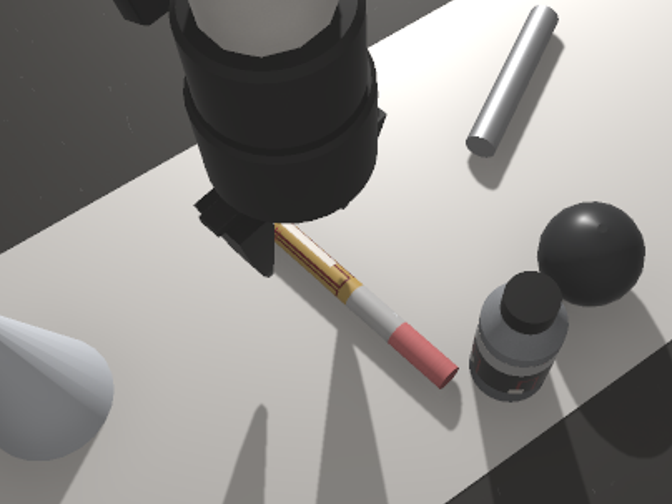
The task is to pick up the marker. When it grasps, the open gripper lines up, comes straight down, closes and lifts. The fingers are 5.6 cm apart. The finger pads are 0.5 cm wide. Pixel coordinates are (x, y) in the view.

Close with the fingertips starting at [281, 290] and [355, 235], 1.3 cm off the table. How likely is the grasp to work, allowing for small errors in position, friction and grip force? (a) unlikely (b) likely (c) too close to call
c
